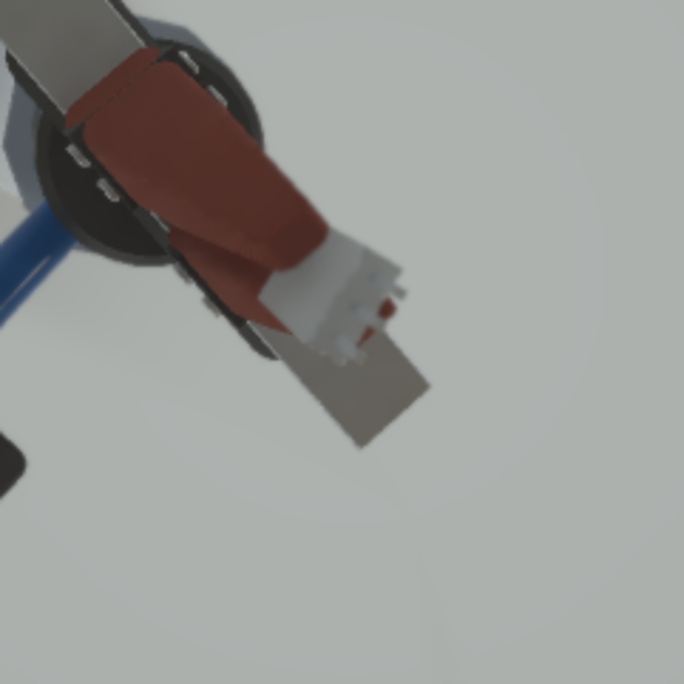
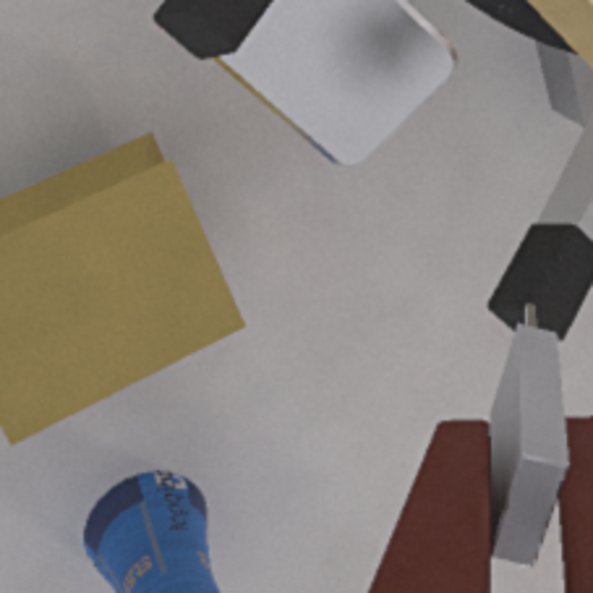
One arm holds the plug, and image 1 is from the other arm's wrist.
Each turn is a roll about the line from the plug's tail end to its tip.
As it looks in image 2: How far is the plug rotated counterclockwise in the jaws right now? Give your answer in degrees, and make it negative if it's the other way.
-17

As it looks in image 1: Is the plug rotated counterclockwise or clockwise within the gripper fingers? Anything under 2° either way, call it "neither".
counterclockwise

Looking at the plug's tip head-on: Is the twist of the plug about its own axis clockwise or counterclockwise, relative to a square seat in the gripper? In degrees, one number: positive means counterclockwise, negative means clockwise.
17

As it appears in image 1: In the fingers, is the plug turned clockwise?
no
